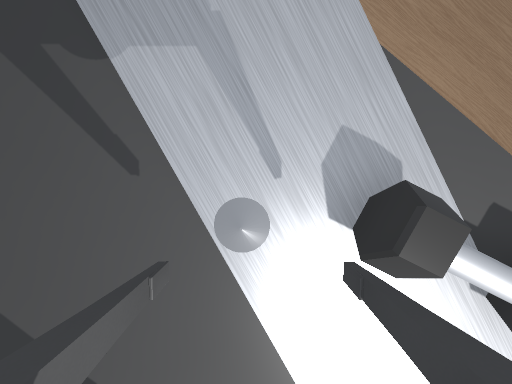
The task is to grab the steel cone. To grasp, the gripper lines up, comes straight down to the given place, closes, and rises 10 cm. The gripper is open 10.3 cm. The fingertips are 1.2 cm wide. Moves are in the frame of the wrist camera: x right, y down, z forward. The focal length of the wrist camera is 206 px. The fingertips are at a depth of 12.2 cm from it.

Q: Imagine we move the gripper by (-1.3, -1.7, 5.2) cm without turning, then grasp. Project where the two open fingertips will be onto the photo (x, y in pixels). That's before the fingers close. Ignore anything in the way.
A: (180, 226) and (302, 226)

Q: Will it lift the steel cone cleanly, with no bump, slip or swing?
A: No
